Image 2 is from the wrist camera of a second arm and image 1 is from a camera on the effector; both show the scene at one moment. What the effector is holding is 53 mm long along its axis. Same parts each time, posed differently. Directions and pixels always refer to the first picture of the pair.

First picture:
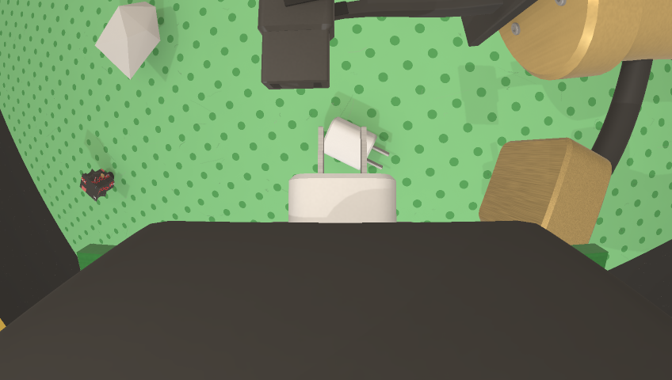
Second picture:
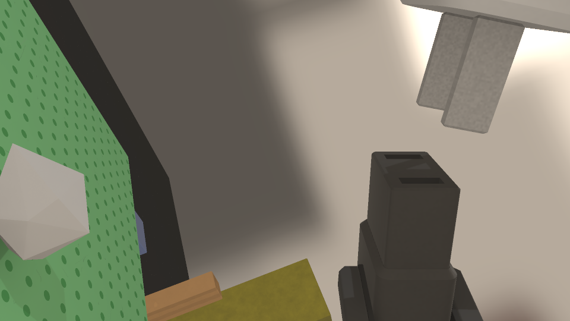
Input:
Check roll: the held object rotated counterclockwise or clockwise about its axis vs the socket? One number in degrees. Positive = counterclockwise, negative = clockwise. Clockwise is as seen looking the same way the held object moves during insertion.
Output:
0
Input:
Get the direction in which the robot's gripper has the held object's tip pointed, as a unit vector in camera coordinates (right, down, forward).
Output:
[0.00, -1.00, 0.08]

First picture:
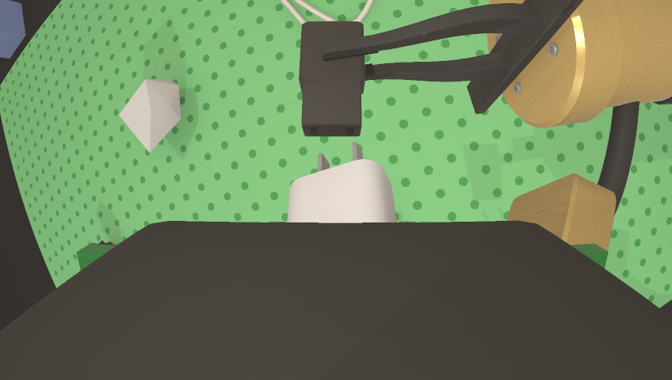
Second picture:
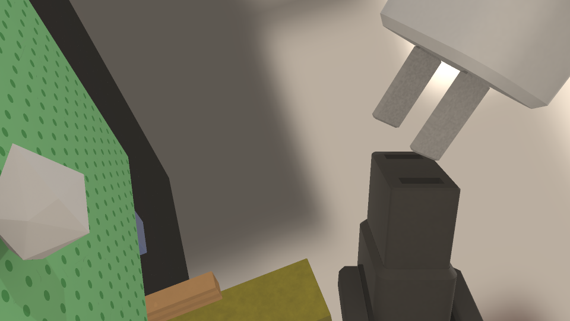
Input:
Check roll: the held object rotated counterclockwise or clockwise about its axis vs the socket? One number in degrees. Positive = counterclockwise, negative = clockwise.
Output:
23
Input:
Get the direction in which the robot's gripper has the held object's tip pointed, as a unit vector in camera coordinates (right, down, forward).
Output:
[-0.02, -0.78, 0.62]

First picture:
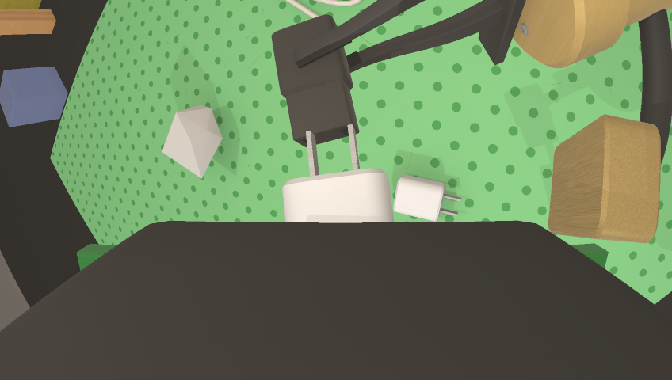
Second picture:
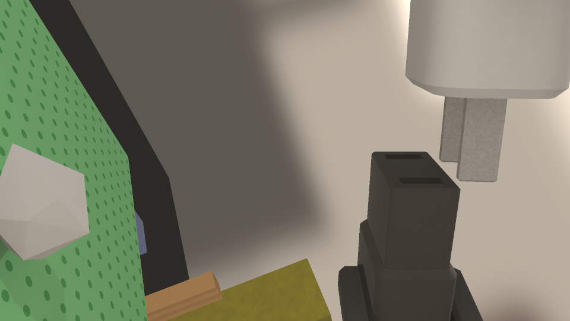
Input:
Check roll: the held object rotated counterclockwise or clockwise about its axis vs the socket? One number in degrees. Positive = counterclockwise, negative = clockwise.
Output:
-5
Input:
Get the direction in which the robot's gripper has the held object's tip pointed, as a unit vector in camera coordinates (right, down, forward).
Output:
[-0.11, -0.99, 0.11]

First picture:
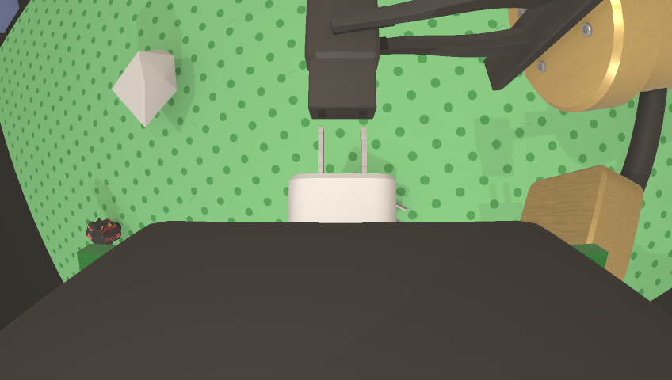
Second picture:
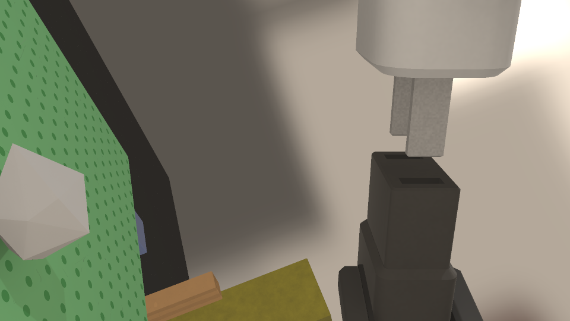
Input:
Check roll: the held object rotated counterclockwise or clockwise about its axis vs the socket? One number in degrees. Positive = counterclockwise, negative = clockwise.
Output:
0
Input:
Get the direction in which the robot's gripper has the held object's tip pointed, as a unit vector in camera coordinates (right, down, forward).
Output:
[0.00, -1.00, 0.08]

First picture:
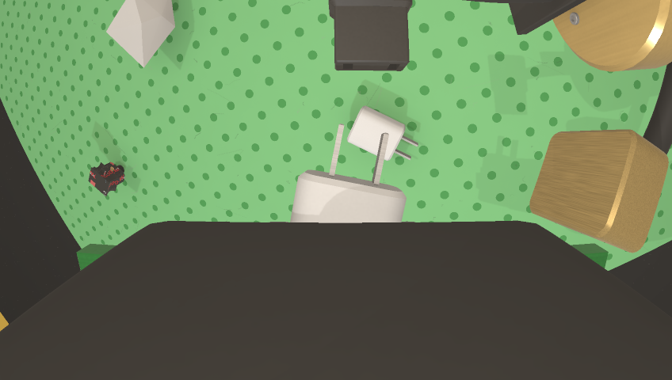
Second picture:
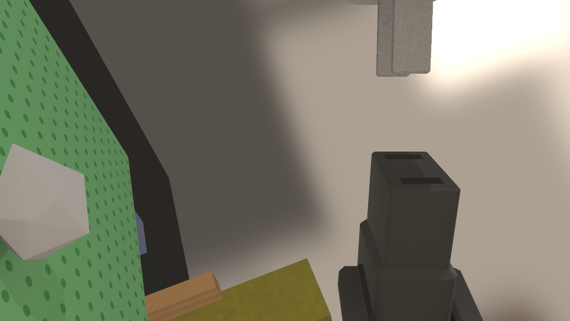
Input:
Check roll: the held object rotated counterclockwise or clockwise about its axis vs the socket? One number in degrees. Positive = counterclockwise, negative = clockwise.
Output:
0
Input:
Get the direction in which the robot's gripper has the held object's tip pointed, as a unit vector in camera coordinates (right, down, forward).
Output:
[0.19, -0.97, -0.13]

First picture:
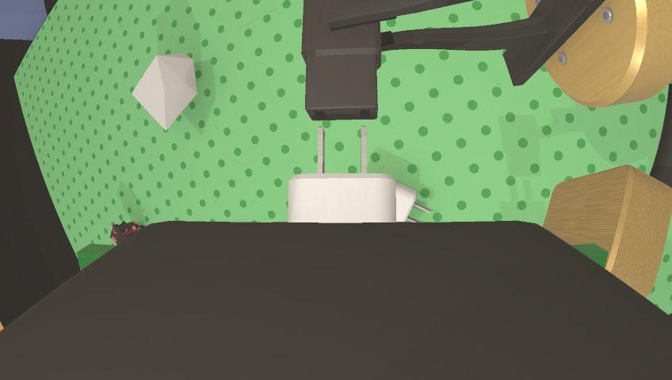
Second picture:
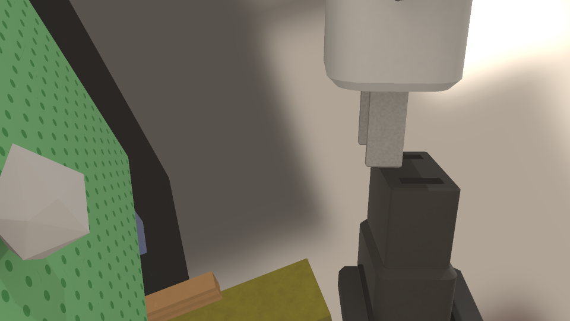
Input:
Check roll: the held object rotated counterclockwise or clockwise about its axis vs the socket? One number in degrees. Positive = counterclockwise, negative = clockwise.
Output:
-3
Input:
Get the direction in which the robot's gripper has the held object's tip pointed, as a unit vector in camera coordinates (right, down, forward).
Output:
[0.00, -1.00, 0.08]
